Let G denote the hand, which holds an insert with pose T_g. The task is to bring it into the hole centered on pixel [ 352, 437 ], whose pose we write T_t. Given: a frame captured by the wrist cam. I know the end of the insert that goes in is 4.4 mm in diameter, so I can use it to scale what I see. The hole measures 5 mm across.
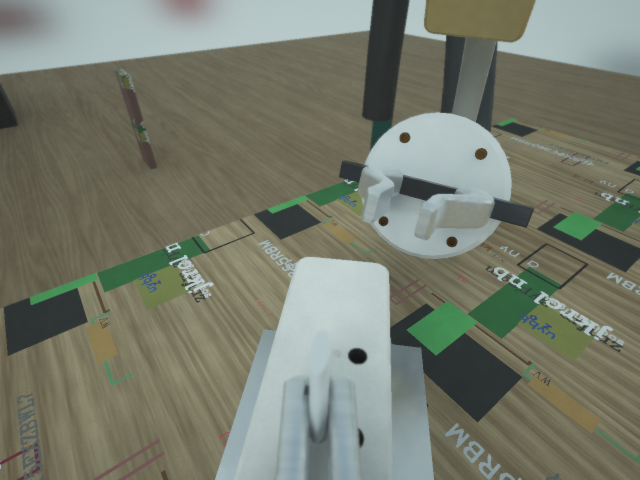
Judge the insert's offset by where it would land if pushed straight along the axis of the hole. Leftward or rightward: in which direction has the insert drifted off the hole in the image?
Leftward

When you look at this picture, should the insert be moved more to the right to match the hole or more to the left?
right
